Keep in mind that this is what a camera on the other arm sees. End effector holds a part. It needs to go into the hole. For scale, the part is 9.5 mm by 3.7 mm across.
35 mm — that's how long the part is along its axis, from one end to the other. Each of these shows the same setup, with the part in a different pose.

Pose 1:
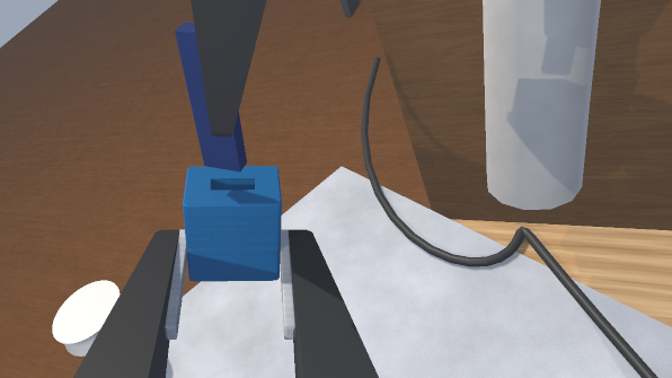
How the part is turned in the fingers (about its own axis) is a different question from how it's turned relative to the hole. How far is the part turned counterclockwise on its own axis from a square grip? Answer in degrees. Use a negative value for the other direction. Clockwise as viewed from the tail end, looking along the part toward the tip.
-26
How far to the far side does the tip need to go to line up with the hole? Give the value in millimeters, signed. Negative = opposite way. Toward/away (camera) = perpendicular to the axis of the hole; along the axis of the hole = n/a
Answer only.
0.9
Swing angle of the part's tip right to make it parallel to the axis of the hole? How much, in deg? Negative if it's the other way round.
-7
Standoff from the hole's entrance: 5.9 mm

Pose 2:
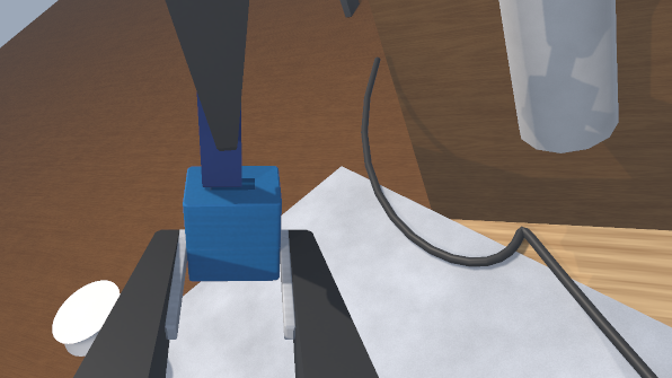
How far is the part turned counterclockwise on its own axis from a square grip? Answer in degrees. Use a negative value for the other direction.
-1
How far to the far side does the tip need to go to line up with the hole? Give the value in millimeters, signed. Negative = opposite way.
0.0
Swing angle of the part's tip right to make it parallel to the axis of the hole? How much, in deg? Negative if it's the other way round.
0
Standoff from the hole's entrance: 0.1 mm

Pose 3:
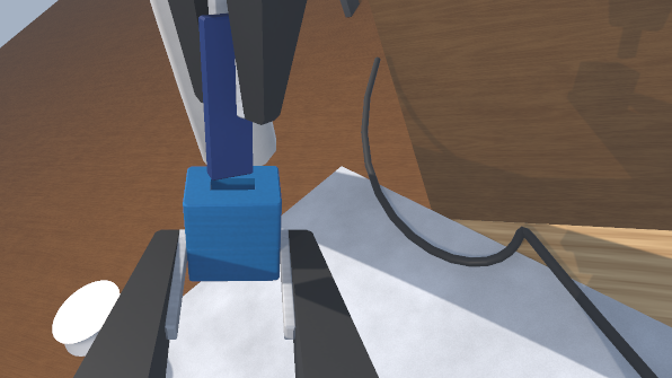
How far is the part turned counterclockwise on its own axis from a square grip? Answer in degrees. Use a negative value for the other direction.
-22
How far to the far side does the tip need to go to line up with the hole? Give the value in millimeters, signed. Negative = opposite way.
8.8
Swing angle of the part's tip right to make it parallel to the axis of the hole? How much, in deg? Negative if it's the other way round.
-1
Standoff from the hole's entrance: 8.4 mm

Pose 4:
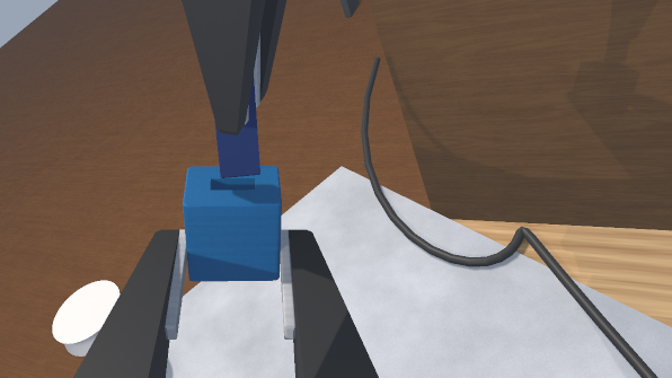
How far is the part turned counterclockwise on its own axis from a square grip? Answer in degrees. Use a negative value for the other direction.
22
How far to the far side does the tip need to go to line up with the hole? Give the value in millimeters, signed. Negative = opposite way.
0.1
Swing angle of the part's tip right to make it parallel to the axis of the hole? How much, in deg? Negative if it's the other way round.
-4
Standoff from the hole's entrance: 2.9 mm

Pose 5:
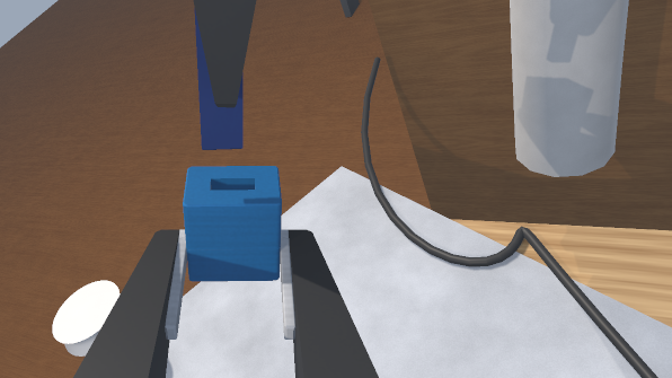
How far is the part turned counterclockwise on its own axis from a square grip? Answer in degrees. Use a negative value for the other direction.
5
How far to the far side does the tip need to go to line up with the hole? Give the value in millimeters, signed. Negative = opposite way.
-0.2
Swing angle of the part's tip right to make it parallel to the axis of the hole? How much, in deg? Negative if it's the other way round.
0
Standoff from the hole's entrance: 10.5 mm

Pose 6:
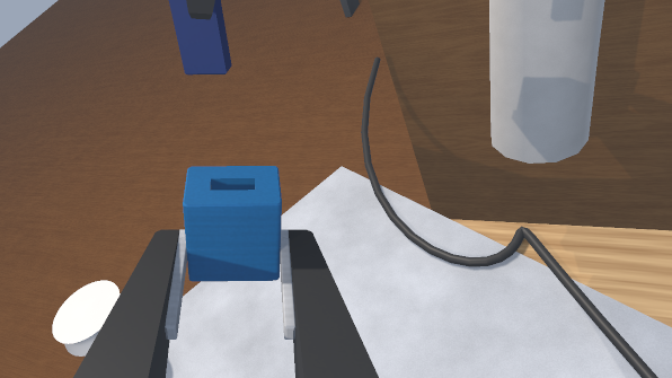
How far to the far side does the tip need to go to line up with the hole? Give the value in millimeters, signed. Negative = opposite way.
0.1
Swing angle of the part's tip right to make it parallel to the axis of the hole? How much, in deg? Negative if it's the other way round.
-8
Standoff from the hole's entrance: 29.1 mm

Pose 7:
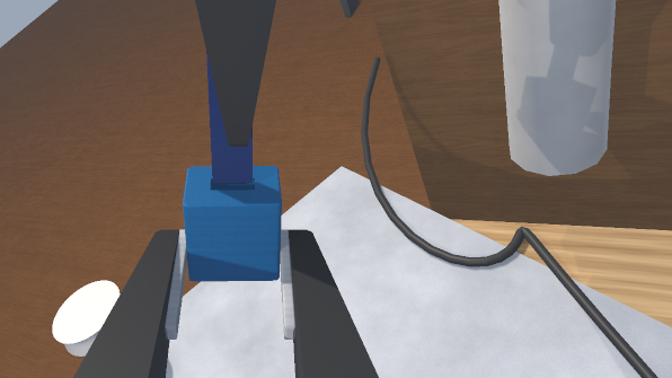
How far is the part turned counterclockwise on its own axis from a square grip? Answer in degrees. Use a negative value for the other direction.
0
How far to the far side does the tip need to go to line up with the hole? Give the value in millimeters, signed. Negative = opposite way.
0.0
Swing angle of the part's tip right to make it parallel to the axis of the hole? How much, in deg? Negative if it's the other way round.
0
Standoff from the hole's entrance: 1.1 mm

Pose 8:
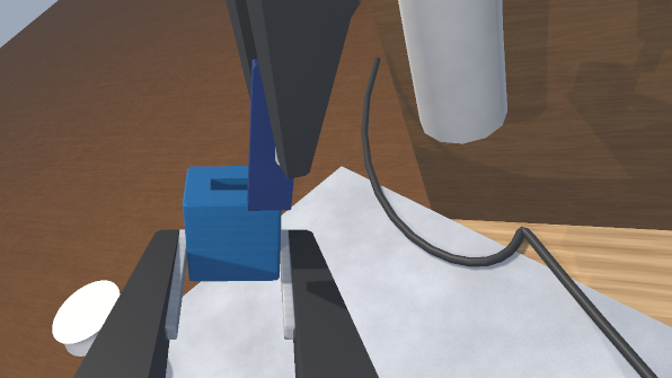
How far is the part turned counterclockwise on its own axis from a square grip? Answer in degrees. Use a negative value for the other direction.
-12
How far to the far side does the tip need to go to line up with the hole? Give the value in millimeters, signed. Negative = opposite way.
12.7
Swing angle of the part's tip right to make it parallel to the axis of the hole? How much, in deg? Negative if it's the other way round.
2
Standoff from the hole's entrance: 2.5 mm
